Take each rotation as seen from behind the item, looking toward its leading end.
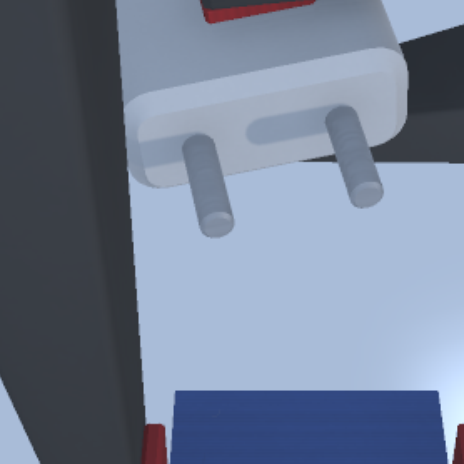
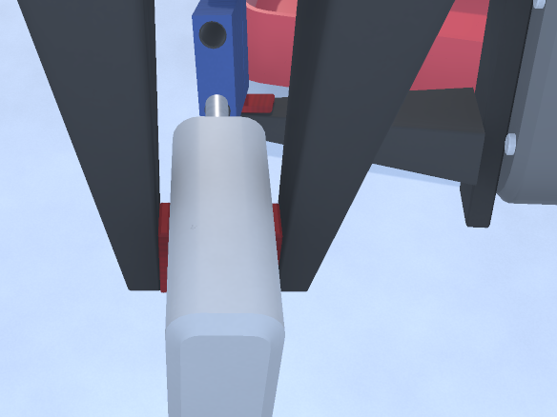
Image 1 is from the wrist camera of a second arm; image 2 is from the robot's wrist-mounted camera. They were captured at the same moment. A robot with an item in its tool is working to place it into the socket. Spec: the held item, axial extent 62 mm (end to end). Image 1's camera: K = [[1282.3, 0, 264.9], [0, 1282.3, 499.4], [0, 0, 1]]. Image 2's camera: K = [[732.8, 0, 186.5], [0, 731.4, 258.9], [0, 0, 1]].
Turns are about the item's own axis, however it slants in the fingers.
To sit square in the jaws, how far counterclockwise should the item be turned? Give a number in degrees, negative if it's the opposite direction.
0
